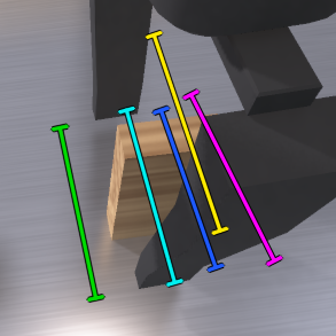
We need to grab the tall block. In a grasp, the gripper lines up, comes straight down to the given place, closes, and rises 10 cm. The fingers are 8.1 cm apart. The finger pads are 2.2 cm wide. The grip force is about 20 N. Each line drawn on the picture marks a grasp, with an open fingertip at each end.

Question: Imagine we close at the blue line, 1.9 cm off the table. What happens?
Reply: It's held firmly, and lifts cleanly.
